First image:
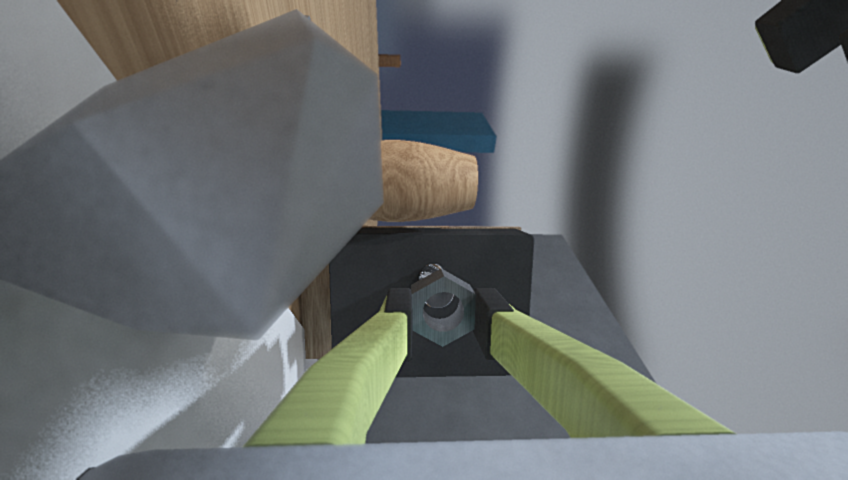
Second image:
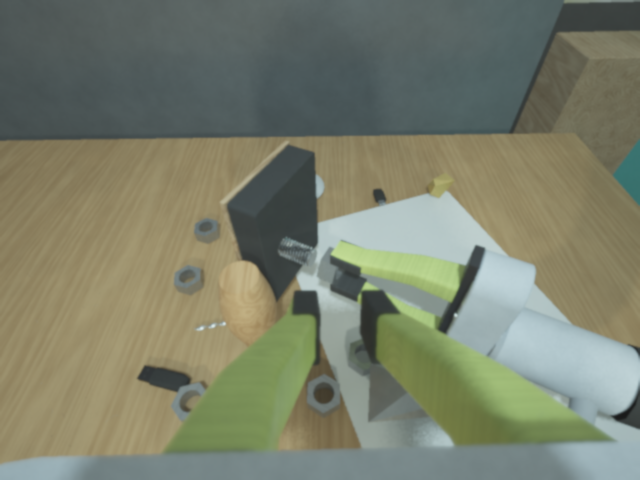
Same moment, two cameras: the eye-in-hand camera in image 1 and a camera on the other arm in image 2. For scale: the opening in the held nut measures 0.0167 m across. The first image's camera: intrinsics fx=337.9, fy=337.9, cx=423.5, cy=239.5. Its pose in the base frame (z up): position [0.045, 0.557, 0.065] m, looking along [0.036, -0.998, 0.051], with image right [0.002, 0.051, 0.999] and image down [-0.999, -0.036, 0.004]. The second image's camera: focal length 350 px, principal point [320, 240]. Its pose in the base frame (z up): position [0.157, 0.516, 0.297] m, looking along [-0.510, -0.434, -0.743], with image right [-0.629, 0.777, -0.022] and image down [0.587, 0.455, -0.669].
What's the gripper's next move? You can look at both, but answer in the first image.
It's lined up and straight, so slide it straight on.
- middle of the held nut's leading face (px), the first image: [440, 300]
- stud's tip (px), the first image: [438, 292]
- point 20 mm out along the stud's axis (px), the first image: [442, 307]
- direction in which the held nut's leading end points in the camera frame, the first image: [-0.05, -0.15, 0.99]
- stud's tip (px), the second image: [313, 258]
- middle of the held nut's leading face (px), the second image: [325, 263]
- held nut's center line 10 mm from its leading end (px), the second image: [336, 267]
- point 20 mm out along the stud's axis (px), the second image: [335, 267]
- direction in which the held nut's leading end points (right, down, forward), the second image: [-0.88, -0.34, 0.33]
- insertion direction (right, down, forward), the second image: [-0.88, -0.34, 0.33]
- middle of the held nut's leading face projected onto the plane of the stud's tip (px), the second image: [313, 258]
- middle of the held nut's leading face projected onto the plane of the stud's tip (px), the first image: [438, 293]

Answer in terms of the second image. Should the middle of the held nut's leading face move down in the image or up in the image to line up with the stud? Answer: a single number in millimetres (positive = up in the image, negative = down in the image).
0
